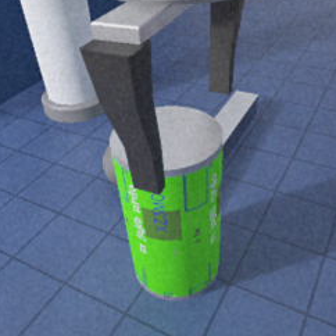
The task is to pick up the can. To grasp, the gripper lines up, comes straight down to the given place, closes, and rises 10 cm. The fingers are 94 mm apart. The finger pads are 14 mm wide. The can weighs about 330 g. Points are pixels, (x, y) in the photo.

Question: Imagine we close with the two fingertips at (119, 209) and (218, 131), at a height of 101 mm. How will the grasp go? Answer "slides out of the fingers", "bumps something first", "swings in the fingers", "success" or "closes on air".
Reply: success
